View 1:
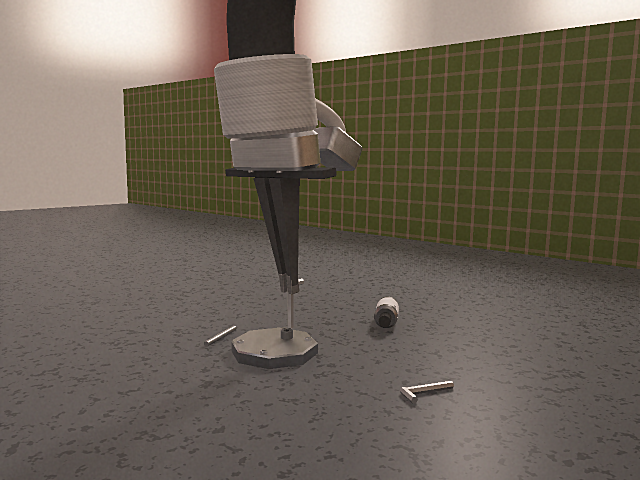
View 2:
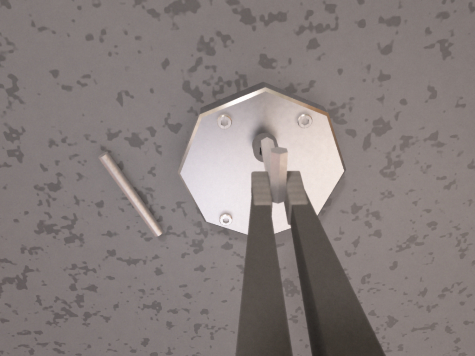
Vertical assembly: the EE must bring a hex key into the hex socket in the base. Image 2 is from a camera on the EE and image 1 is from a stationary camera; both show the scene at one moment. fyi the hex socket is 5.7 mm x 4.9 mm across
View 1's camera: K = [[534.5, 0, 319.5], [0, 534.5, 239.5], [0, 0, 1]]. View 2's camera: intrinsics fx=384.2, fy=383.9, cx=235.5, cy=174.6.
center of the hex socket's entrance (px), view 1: (286, 330)
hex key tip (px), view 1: (290, 327)
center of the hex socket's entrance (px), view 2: (266, 151)
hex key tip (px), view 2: (266, 143)
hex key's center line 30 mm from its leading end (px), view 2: (275, 181)
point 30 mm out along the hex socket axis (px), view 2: (276, 191)
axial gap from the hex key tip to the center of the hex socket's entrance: 1 mm
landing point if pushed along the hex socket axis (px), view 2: (266, 141)
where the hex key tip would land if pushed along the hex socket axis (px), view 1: (290, 329)
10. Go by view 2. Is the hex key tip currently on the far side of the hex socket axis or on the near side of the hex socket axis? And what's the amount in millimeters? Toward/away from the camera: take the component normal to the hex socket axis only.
near side, 4 mm
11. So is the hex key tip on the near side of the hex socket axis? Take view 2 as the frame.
yes
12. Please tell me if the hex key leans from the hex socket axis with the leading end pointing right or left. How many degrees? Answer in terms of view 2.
right, 1°
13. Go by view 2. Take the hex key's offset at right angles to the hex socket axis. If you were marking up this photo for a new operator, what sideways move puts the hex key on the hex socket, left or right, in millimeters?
Left, 1 mm
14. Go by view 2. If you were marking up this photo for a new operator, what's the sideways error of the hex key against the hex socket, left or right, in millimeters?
Right, 1 mm
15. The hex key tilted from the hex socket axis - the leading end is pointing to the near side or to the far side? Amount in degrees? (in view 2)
far side, 1°
